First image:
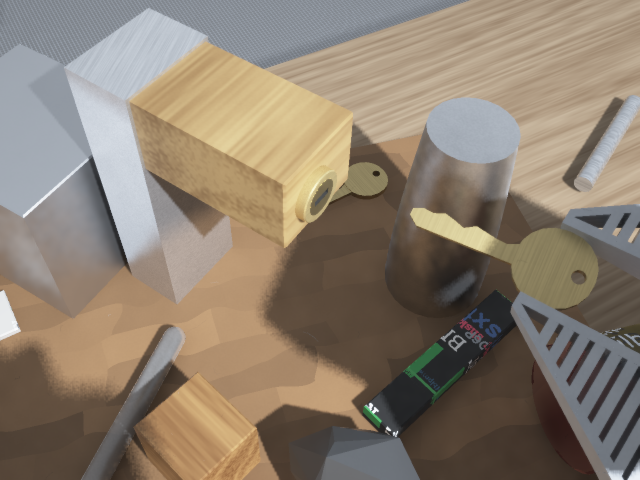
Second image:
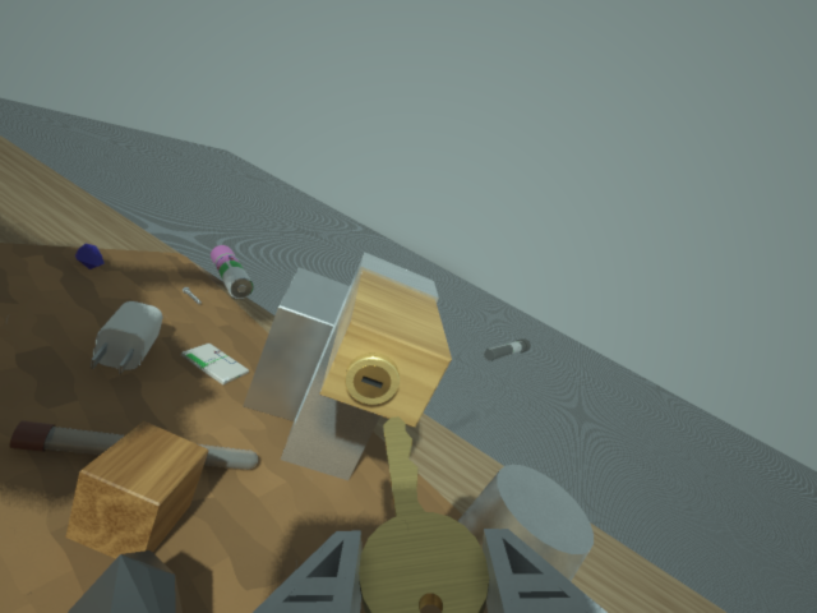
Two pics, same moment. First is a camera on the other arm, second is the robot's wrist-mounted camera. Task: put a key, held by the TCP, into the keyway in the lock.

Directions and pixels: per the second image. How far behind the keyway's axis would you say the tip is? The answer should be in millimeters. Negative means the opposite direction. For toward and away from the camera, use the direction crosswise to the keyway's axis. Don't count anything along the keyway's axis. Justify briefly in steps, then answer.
The second image: tip at (395, 419), keyway at (372, 382)
The first image: tip at (411, 212), keyway at (321, 197)
Let g be the gap along the axis, d the offset away from the second image's camera, and s the offset to the right in the second image
s ≈ 7.3 mm
In the second image it looks 9.6 mm out along the axis: 0.52 g + 0.85 d - 0.04 s = 9.6
In the first image it looks 25.4 mm out along the axis: 0.94 g + 0.33 d + 0.09 s = 25.4
Solving: g = 28.3 mm, d = -5.7 mm
=> -5.7
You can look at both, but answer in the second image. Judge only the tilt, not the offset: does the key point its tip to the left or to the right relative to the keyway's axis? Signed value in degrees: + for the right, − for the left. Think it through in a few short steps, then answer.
Tip at (395, 419)
30 mm back along its center line: (412, 512)
If it were straight, that would be at (396, 510)
The difference has a component of 15.9 px to the right
At about 4.89 px/mm, that's 15.9 / 4.89 = 3.3 mm
Its back end leans asin(3.3 / 30) = 6° that way, so its tip points to the left
=> -6
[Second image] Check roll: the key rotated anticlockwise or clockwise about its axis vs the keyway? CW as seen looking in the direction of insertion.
Anticlockwise
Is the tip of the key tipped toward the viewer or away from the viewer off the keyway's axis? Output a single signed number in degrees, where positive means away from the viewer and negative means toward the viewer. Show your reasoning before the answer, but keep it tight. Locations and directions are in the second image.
If it were straight, the key would be seen about 36° from end-on
It's seen about 38° from end-on
Its back end leans 38 - 36 = 2° away from the viewer, so its tip points toward the viewer
=> -2
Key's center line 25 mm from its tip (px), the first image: (492, 244)
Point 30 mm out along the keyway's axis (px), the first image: (404, 241)
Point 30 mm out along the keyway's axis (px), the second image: (367, 440)
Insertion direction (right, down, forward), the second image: [-0.04, -0.36, 0.93]
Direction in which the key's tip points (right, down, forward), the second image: [-0.15, -0.38, 0.91]
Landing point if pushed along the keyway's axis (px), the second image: (394, 367)
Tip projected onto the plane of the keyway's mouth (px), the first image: (330, 170)
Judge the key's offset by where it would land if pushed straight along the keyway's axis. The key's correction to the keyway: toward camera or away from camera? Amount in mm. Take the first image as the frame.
Away from camera, 3.7 mm.
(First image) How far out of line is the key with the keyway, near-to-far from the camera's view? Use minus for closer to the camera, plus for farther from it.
-3.7 mm
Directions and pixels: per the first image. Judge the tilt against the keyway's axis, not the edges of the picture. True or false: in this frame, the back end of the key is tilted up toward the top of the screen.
True
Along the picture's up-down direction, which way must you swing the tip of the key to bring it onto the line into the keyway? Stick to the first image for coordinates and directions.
Upward
